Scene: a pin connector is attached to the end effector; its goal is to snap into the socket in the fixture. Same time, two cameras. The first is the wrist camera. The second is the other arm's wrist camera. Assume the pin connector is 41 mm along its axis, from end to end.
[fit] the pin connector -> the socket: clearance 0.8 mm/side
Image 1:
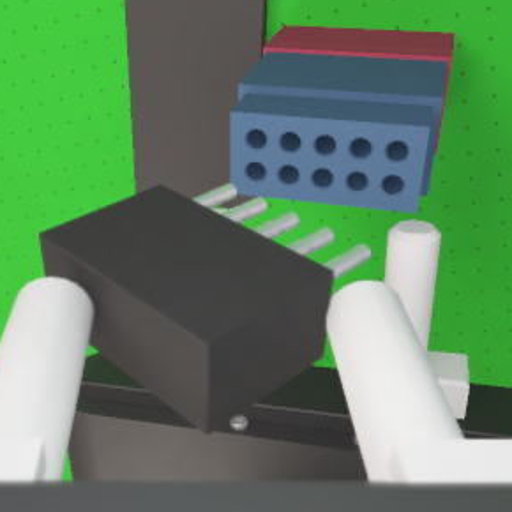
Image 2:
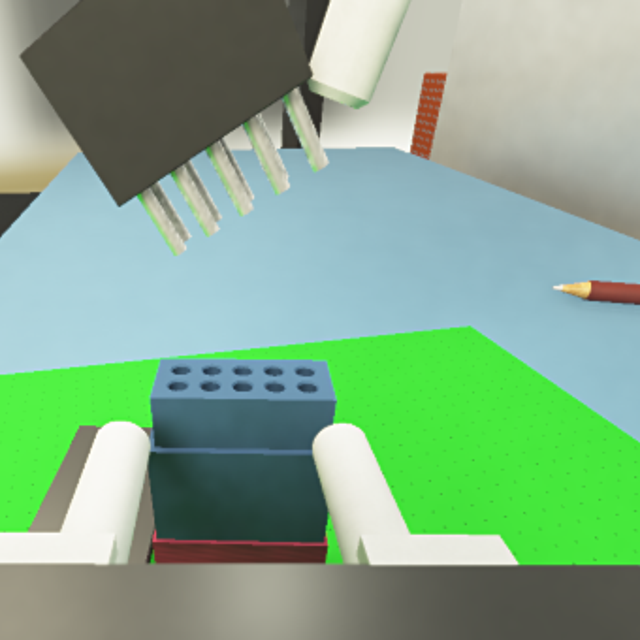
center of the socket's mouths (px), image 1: (323, 162)
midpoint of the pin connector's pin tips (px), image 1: (291, 238)
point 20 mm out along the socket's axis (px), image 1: (308, 197)
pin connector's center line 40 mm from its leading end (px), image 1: (121, 326)
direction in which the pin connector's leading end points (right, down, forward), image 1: [0.73, -0.41, 0.55]
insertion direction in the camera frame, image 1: [0.29, -0.54, 0.79]
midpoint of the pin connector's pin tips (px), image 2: (247, 206)
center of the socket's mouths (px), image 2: (242, 377)
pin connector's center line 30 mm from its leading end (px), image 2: (164, 46)
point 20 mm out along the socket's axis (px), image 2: (244, 300)
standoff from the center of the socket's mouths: 40 mm
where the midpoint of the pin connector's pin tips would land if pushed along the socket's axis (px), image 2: (243, 376)
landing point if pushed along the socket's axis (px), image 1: (324, 160)
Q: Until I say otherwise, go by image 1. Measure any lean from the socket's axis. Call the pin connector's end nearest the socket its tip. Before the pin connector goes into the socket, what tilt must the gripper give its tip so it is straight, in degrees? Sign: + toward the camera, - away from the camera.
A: -11°
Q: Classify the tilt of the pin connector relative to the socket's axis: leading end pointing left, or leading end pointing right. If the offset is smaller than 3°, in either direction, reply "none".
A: right
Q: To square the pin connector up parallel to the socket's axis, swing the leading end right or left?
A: left
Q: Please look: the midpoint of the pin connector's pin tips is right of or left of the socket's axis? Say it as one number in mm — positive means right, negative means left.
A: 0
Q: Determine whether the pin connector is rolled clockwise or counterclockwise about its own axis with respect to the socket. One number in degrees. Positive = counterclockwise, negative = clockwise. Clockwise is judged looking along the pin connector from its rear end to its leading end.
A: -2
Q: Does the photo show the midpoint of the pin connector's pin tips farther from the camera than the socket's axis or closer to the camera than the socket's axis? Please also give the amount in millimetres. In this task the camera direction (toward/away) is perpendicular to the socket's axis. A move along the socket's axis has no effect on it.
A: closer, 1 mm
